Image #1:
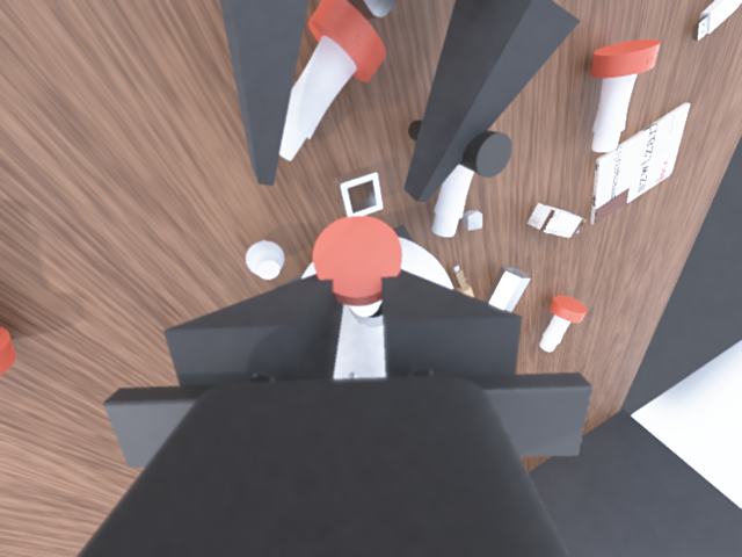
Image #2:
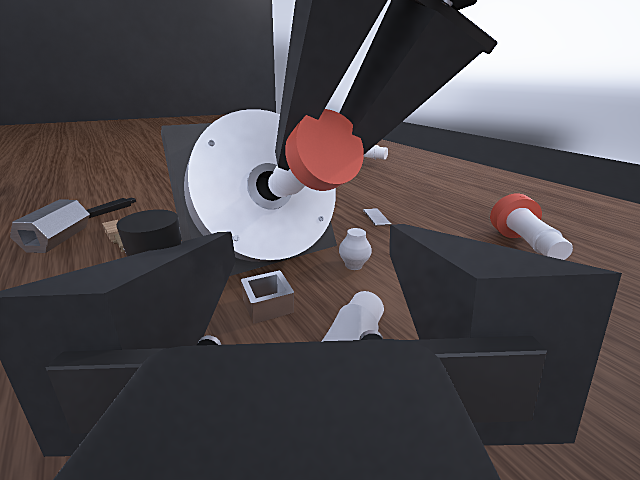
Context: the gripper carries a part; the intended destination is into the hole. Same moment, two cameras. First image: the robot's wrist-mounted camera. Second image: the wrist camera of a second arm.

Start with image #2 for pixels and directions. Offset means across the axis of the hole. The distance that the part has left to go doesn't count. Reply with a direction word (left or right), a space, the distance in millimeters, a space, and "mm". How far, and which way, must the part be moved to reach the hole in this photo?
left 5.4 mm
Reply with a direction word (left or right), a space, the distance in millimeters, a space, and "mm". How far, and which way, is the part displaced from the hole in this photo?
right 5.4 mm
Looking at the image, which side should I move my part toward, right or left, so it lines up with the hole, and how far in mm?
Left, 5.4 mm
